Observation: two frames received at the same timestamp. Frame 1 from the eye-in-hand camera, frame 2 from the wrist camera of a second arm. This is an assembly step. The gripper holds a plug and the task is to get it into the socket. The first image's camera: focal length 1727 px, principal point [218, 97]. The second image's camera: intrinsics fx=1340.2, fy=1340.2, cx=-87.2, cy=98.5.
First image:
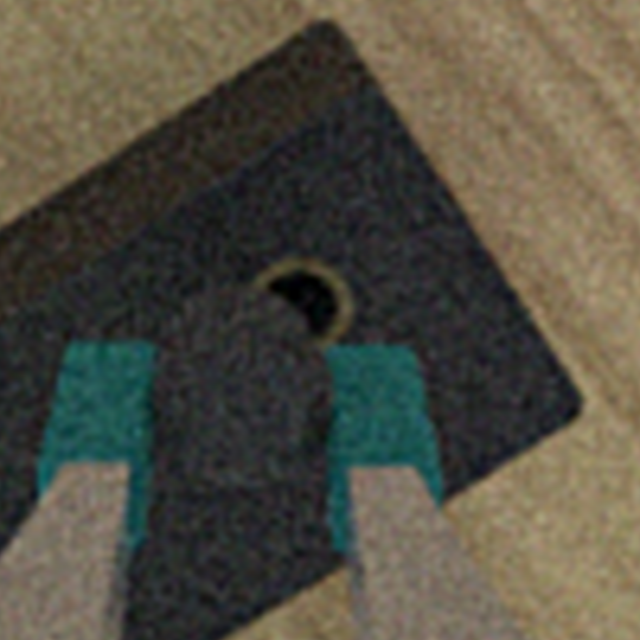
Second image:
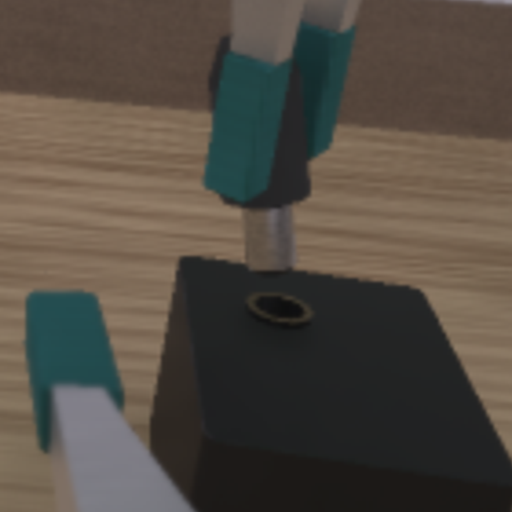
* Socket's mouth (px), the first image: [298, 308]
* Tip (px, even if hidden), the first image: [235, 348]
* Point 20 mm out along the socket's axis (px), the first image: [319, 378]
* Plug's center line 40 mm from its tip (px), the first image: [245, 403]
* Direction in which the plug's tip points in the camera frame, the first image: [-0.01, 0.03, 1.00]
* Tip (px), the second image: [272, 270]
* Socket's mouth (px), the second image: [279, 307]
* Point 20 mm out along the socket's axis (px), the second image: [299, 209]
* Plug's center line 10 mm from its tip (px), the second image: [267, 216]
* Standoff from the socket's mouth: 1.0 cm
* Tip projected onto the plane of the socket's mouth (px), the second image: [262, 321]
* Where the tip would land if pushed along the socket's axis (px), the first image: [228, 313]

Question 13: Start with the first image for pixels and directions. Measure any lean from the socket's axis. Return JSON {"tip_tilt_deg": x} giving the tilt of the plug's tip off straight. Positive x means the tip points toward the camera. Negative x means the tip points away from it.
{"tip_tilt_deg": -16}

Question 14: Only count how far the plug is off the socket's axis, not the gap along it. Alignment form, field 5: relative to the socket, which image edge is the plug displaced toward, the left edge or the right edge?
Left edge
